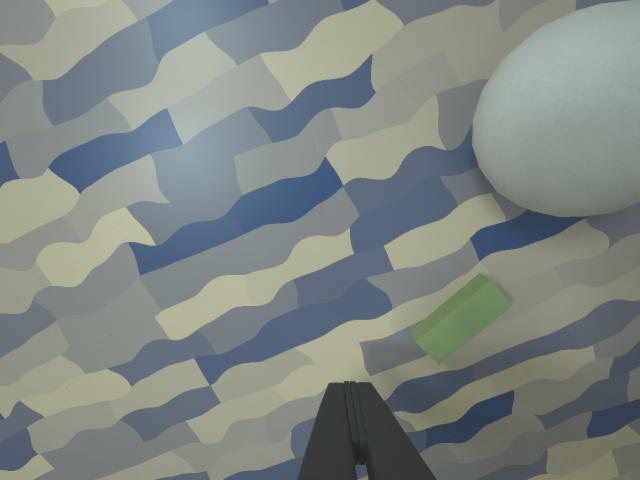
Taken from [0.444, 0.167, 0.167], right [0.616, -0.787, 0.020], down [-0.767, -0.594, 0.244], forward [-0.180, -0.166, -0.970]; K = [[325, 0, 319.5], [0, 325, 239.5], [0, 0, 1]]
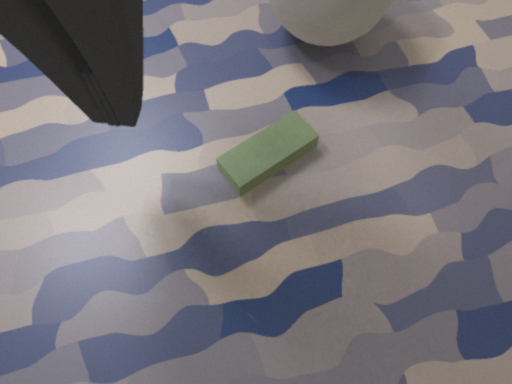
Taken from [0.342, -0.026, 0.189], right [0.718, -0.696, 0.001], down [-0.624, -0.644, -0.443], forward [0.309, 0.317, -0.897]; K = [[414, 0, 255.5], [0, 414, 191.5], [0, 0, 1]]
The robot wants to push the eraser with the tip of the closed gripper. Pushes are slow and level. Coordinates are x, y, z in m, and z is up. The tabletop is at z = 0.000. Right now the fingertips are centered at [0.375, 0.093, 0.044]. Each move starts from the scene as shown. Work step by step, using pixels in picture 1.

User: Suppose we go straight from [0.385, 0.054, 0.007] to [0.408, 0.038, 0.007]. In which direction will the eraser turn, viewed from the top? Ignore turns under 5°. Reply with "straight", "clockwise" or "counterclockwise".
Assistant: Center of mass: [459, 319]
Path: [406, 368] to [454, 354]
Looking along the push, its line passes 0.020 m right of the center of mass.
Pushing on the right turns it counterclockwise.
Answer: counterclockwise

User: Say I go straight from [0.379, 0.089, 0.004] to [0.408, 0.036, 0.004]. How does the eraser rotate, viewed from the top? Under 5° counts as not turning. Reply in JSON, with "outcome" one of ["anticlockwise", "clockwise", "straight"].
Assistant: Center of mass: [459, 319]
Path: [352, 341] to [456, 354]
Looking along the push, its line passes 0.022 m right of the center of mass.
Pushing on the right turns it counterclockwise.
Answer: {"outcome": "anticlockwise"}
